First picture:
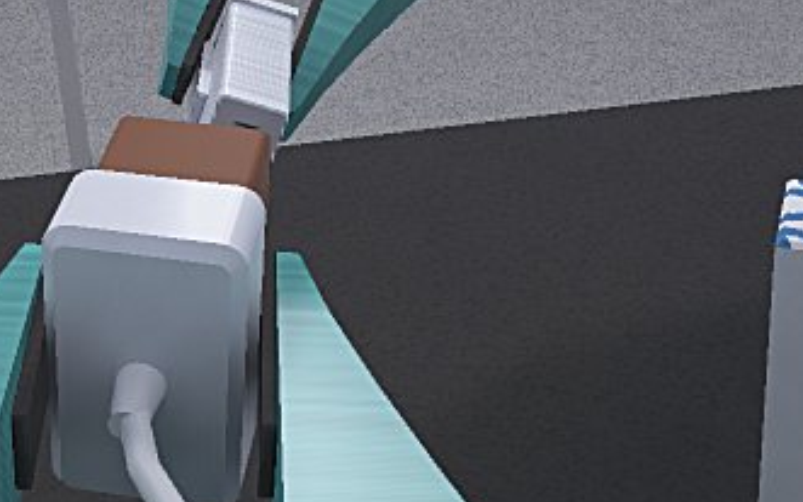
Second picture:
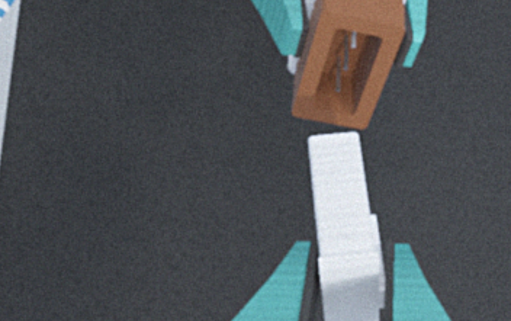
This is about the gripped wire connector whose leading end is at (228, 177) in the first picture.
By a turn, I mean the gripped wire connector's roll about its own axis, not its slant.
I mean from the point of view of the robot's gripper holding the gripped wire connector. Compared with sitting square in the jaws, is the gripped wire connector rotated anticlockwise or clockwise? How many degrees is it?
0°
